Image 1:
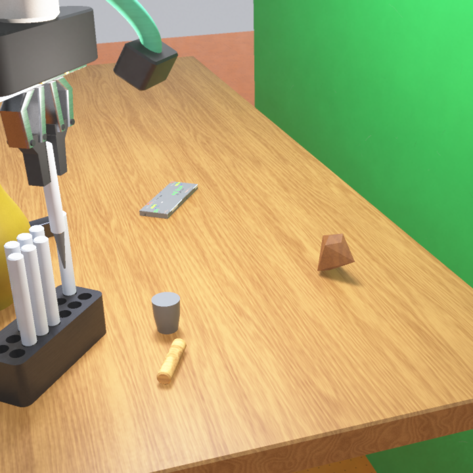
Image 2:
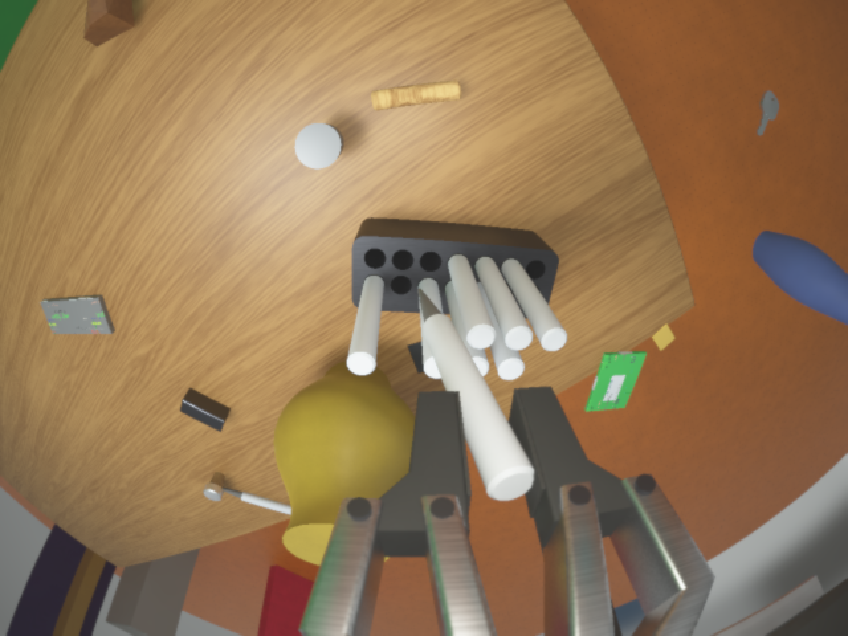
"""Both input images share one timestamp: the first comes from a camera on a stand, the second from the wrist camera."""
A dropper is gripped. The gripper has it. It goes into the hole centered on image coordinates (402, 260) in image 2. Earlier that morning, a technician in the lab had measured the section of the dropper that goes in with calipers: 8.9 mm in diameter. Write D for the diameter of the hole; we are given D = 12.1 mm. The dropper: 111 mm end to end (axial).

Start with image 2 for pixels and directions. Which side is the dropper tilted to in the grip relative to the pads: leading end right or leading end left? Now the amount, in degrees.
left, 10 degrees
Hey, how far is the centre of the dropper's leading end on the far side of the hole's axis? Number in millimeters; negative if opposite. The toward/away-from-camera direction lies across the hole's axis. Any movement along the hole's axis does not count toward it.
-0.4
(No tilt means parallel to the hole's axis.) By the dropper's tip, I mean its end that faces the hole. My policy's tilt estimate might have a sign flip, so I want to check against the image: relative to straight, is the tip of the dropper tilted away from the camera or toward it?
The tip is tilted away from the camera.
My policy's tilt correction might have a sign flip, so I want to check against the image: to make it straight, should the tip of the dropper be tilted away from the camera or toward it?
The tip should be tilted toward the camera.
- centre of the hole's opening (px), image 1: (74,305)
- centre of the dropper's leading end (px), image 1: (64,268)
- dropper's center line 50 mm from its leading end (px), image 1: (55,215)
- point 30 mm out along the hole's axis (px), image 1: (70,273)
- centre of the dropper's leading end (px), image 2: (419,290)
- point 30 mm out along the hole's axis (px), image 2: (402,283)
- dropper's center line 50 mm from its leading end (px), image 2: (446,345)
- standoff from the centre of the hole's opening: 38.9 mm
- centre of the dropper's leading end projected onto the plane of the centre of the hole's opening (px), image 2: (417,258)
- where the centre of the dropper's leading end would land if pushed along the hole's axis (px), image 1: (70,309)
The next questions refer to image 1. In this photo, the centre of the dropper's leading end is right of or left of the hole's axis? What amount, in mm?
left, 3.9 mm
